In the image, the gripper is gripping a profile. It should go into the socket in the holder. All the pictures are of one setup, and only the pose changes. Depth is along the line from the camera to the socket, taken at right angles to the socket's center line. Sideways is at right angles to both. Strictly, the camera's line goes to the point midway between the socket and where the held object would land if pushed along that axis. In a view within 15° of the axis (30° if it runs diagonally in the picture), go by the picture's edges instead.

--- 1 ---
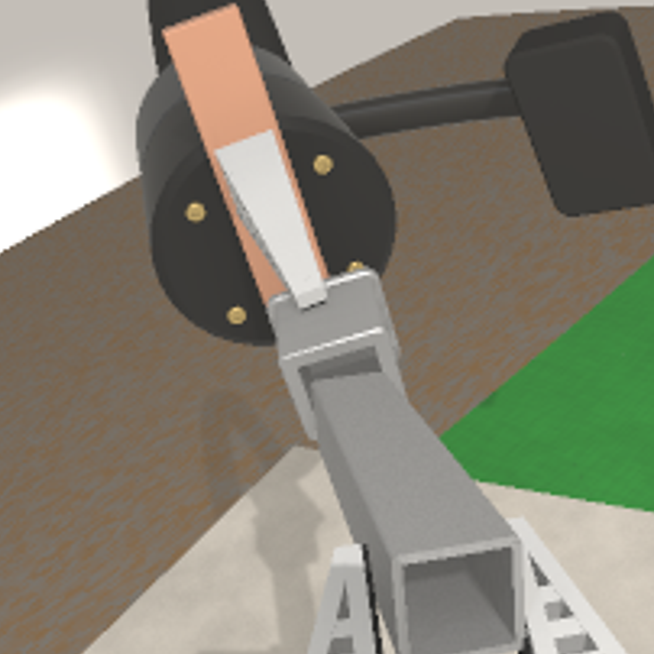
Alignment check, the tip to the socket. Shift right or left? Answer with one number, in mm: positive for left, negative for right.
0.3
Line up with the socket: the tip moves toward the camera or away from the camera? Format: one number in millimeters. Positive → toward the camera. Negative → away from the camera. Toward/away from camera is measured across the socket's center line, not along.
0.1
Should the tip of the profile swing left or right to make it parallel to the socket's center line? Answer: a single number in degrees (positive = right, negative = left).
5

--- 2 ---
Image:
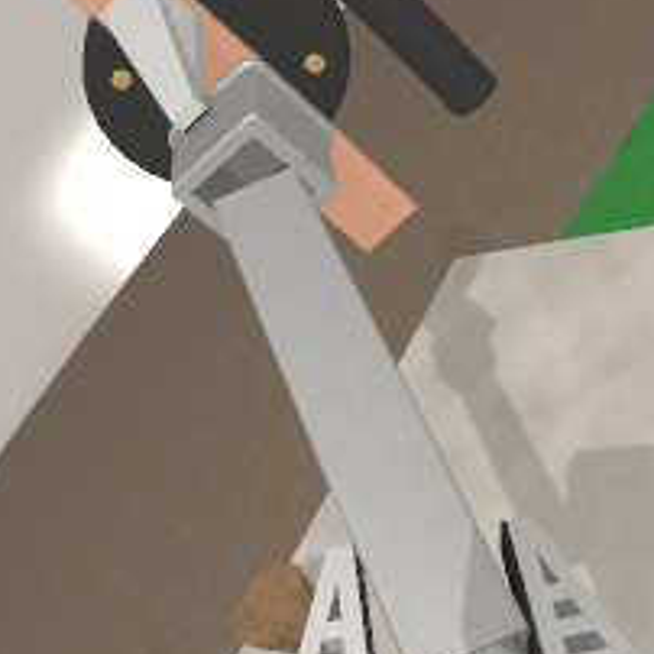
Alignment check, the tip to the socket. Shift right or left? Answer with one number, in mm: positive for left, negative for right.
1.8
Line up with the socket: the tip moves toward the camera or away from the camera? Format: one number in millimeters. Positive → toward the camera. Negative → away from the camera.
-1.7
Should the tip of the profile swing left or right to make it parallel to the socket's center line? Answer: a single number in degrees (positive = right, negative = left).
15

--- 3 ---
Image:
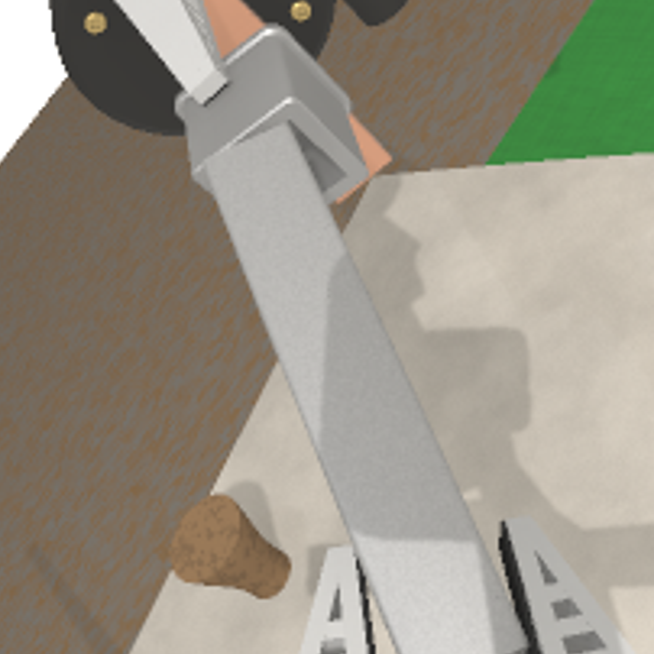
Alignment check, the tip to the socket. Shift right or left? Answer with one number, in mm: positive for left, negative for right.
-3.9
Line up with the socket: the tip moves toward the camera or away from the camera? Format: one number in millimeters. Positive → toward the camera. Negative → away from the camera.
-6.2
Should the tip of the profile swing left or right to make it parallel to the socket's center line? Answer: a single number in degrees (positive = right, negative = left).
8

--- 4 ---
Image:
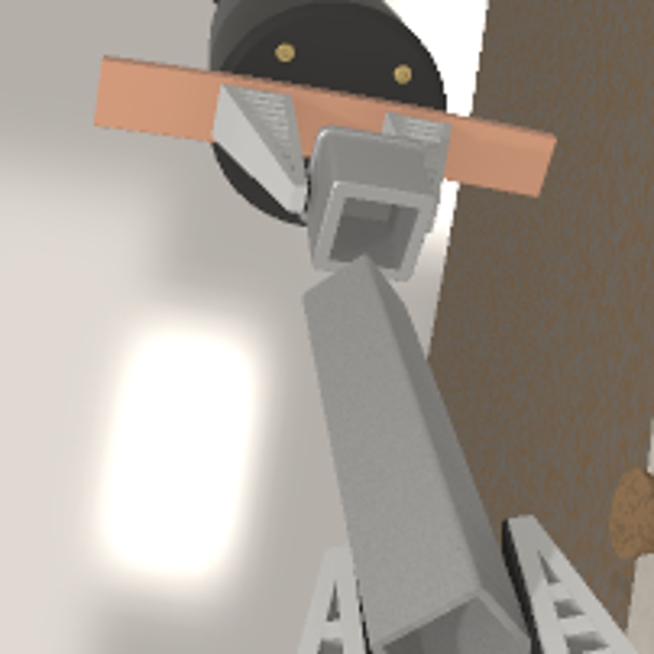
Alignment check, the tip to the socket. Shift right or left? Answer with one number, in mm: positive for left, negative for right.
-6.5
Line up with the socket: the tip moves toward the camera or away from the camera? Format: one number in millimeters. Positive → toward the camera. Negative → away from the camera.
-3.4
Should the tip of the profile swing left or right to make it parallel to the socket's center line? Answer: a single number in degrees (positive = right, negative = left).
3

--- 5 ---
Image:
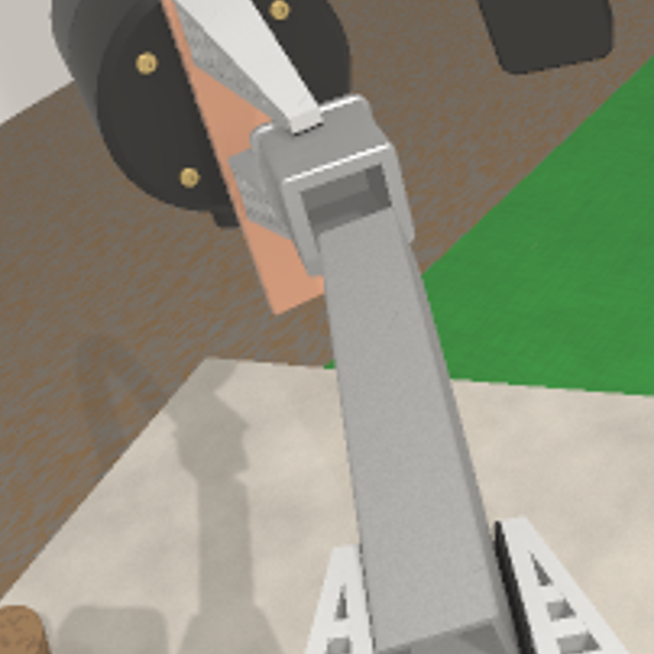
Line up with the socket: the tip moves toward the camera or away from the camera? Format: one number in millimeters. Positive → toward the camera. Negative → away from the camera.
3.3
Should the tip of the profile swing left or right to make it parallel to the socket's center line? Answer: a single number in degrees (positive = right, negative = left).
-10

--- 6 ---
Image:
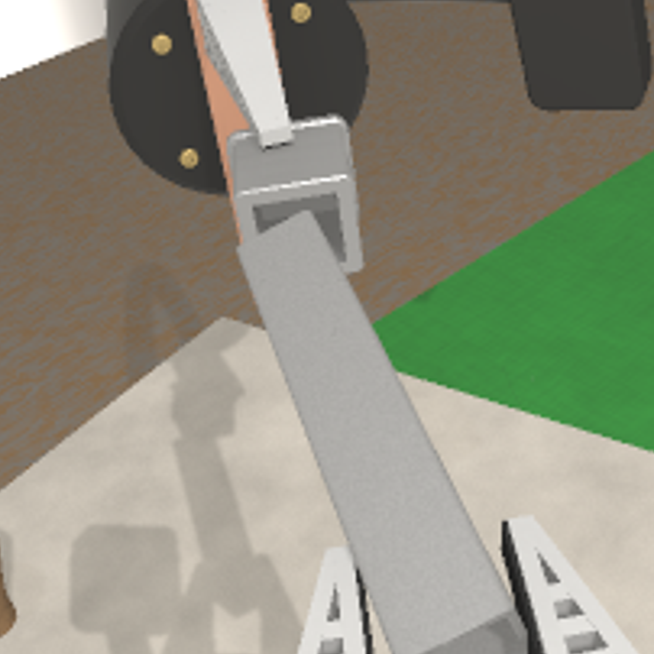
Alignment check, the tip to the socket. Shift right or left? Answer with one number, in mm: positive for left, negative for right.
-2.6
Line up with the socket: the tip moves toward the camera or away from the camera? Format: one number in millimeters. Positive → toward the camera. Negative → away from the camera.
-3.9
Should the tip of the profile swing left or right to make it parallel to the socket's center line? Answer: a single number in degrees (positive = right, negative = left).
11

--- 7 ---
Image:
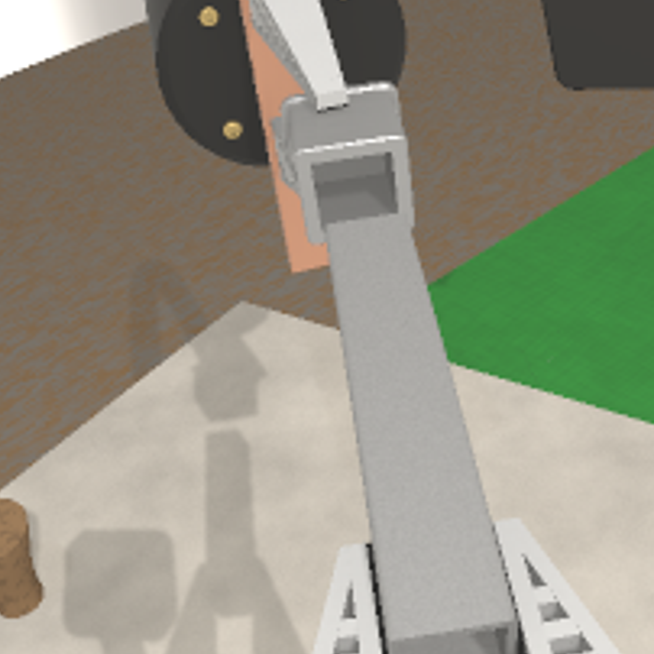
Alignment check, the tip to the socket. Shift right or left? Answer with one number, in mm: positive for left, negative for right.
0.0
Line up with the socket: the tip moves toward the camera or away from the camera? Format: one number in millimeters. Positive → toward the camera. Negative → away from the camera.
0.0
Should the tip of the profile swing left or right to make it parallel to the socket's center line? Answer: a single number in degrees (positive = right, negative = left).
0

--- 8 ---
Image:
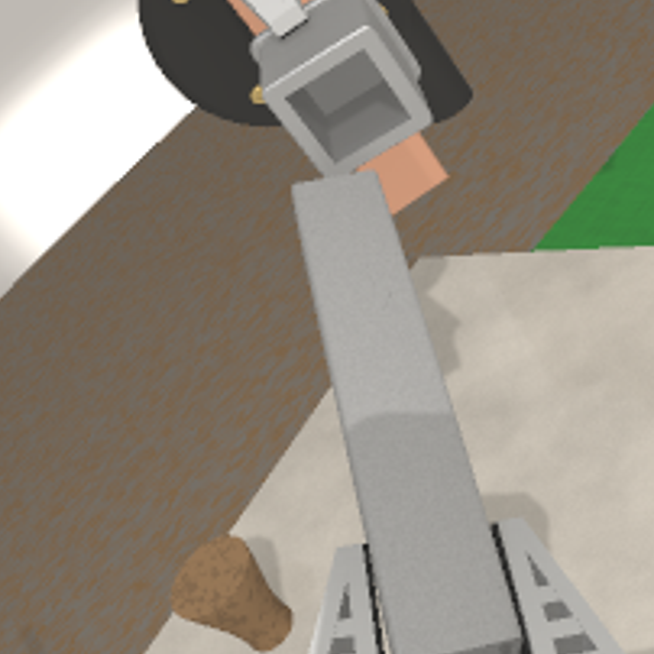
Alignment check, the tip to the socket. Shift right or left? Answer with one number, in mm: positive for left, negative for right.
-5.6
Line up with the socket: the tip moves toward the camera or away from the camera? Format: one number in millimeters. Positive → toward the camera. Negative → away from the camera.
14.7
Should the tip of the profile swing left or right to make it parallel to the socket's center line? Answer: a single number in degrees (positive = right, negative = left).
3
